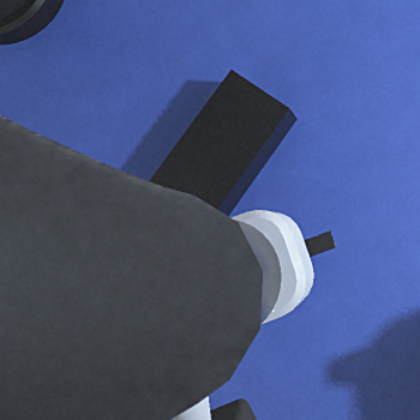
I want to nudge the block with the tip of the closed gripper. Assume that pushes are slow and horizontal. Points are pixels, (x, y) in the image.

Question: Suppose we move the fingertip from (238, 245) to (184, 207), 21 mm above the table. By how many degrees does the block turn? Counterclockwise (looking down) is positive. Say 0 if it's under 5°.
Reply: -23

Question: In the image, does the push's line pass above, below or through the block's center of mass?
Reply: Below it

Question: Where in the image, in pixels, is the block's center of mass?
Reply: (224, 151)
